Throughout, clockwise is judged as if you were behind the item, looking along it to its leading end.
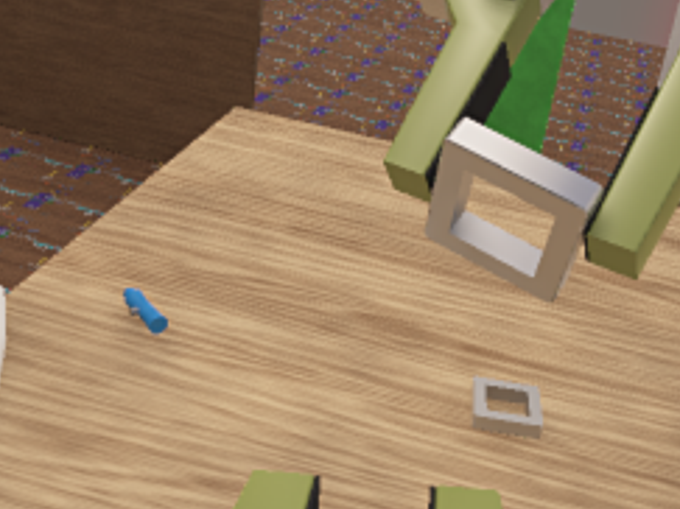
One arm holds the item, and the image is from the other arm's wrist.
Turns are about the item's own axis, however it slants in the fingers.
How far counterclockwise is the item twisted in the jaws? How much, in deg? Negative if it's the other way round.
11

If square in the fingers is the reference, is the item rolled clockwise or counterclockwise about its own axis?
Counterclockwise
